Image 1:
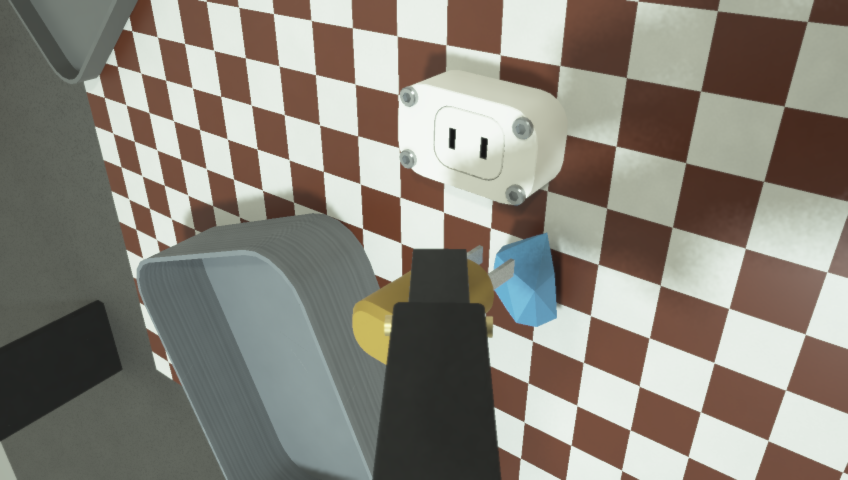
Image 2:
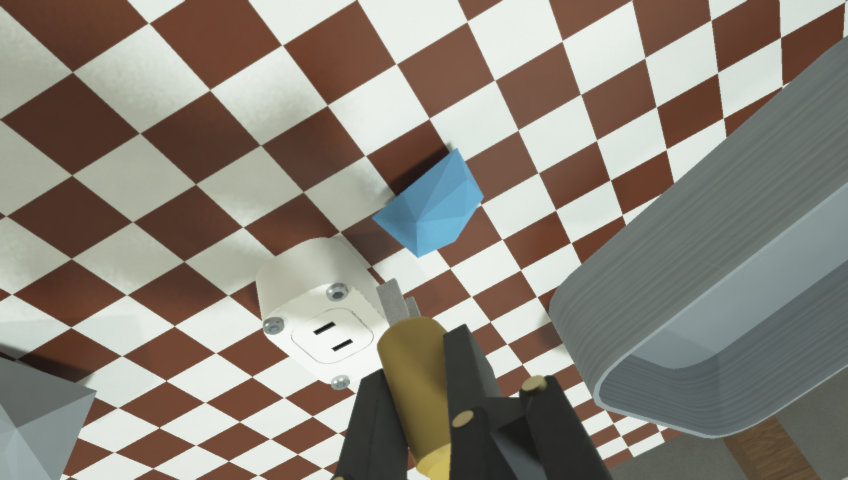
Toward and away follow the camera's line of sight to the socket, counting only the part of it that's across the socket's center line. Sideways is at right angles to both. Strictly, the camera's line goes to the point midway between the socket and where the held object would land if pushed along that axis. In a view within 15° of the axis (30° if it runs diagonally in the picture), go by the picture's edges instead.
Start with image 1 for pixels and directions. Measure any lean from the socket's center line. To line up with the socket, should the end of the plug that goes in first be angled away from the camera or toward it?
away
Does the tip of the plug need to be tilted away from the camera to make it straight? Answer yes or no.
yes
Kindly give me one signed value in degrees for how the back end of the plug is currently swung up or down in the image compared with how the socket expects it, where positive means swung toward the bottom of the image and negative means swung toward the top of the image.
-3°
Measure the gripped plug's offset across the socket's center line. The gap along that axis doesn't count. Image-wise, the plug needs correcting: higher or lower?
Higher
